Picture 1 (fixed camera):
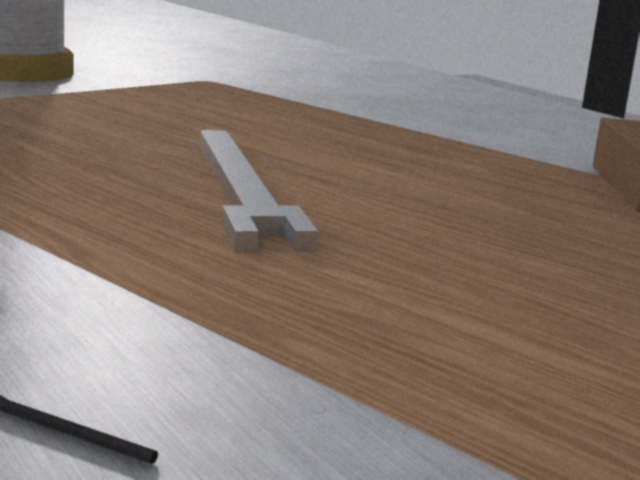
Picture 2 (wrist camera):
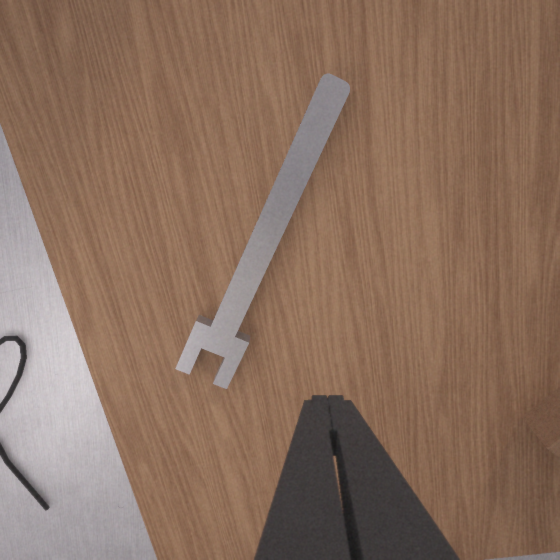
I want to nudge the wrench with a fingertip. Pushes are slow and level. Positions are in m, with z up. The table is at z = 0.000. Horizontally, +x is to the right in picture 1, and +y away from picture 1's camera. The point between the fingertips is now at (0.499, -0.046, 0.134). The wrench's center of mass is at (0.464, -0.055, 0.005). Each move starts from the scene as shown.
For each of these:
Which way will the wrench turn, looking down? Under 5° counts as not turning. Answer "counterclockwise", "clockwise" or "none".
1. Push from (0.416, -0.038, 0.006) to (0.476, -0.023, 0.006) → clockwise
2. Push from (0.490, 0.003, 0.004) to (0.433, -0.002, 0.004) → counterclockwise
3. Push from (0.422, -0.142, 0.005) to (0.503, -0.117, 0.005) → counterclockwise
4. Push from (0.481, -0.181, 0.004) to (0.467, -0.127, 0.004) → none
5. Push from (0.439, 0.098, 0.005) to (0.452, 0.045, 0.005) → none
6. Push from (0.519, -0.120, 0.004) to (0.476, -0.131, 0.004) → clockwise
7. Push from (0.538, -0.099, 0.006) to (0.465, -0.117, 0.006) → clockwise
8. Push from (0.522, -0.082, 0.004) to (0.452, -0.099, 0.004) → clockwise
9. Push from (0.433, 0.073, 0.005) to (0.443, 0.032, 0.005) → none
